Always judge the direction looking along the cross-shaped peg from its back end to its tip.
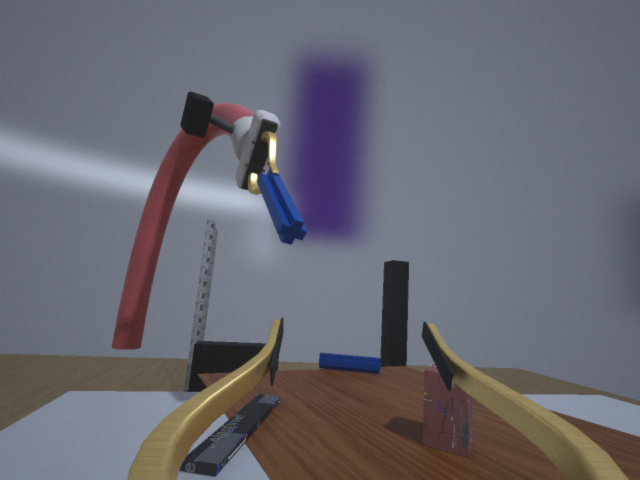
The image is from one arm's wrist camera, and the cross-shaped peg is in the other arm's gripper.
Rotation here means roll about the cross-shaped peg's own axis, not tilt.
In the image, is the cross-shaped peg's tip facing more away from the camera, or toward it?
toward
